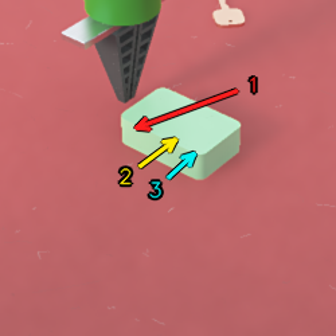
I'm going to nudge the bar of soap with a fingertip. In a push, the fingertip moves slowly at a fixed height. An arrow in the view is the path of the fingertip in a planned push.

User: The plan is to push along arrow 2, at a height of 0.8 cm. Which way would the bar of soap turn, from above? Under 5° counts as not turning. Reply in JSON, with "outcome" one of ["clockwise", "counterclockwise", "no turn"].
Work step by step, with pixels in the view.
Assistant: The push goes from (140, 166) to (175, 140).
In the view, it goes mostly right.
The center of mass is at (180, 132).
The push's line passes through the center of mass.
Pushing right, through the center of mass, slides it with almost no turn.
Answer: {"outcome": "no turn"}
